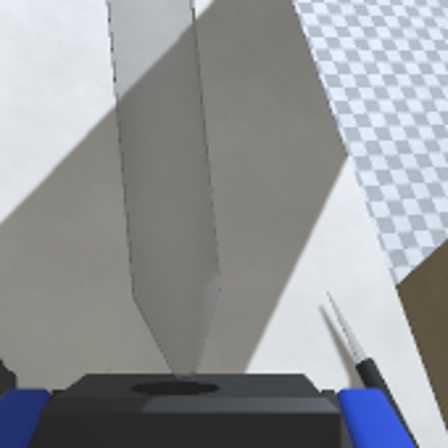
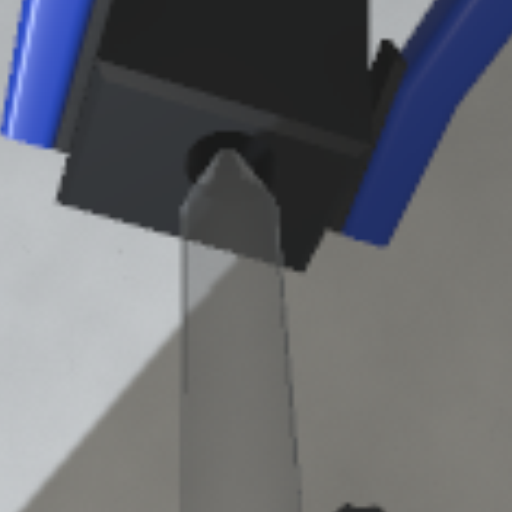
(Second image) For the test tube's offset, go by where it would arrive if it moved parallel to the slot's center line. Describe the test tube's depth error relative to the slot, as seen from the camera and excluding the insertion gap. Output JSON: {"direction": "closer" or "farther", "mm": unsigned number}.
{"direction": "closer", "mm": 4.1}
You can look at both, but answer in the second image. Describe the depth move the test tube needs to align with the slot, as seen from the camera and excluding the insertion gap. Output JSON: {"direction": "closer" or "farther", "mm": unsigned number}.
{"direction": "farther", "mm": 4.1}
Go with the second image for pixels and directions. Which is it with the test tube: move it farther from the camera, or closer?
Move it farther from the camera, 4.1 mm.
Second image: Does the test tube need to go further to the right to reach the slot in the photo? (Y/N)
Y
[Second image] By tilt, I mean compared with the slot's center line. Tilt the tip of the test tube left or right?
Right
